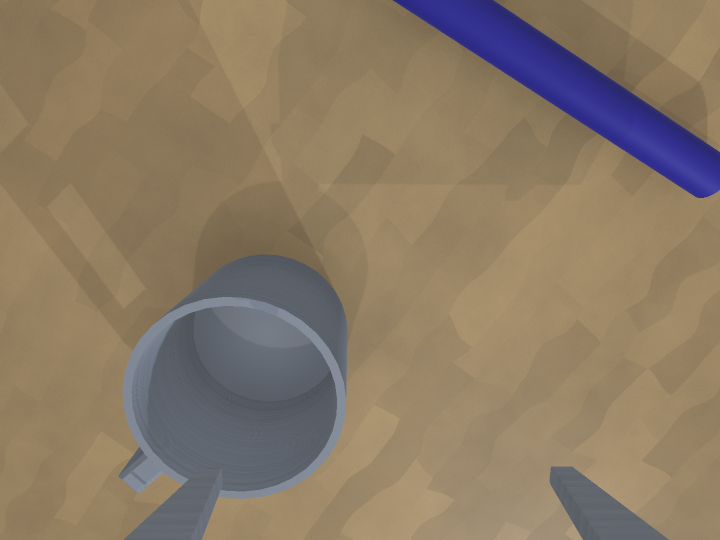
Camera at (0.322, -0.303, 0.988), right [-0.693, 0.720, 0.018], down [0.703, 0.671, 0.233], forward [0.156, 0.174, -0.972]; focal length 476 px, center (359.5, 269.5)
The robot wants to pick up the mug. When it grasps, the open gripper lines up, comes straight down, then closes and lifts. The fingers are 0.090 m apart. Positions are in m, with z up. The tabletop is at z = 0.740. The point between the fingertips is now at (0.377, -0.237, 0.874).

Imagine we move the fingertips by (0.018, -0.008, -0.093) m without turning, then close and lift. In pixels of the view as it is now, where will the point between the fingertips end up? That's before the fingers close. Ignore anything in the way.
(334, 359)

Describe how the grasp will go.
It's held firmly, and lifts cleanly.
